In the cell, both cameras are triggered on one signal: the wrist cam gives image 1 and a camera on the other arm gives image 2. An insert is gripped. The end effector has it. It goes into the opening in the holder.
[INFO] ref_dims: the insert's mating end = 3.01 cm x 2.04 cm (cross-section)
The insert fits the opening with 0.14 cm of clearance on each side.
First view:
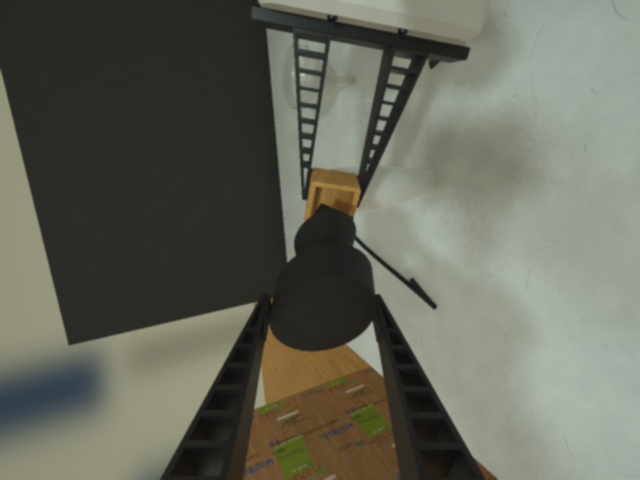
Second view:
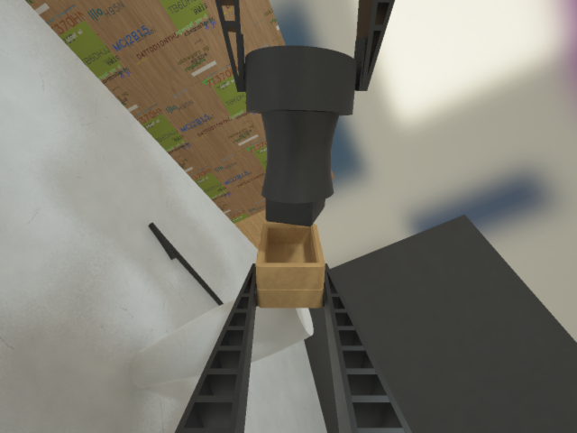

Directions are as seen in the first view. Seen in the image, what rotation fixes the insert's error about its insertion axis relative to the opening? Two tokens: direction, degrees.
anticlockwise 18
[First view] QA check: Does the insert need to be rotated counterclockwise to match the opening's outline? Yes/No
Yes
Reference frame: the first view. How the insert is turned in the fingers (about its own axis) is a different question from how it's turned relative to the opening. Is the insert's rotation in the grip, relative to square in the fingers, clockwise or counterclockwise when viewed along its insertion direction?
Clockwise
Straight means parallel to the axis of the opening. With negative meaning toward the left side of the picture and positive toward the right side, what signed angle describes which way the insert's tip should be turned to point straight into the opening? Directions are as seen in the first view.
-3°
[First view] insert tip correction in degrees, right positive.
-3
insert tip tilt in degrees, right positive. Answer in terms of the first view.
3
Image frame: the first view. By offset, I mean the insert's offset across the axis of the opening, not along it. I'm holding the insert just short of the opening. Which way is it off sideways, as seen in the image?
Left.
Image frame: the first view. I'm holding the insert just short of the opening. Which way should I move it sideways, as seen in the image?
Right.
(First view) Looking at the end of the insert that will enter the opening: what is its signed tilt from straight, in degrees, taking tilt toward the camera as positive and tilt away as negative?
7°
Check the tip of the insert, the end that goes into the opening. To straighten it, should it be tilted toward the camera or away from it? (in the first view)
Away from it
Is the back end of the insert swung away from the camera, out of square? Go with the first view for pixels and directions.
Yes
